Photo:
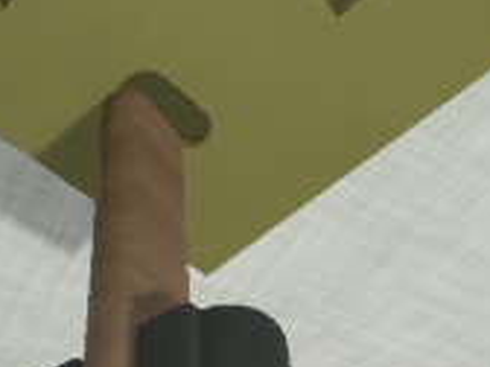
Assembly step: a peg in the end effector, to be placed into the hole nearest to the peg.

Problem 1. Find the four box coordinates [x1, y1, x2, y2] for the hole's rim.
[118, 73, 208, 150]
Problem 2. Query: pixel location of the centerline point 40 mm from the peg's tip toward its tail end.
(141, 287)
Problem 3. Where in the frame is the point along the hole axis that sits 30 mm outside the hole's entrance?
(167, 225)
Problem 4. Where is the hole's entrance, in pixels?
(164, 114)
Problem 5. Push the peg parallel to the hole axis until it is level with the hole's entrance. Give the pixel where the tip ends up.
(142, 128)
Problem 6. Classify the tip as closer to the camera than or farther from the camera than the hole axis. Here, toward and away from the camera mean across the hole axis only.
Farther
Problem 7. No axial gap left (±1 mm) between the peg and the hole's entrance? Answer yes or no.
Yes
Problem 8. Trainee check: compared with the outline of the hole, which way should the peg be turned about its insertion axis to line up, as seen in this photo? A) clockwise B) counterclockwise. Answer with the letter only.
B
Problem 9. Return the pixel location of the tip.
(142, 129)
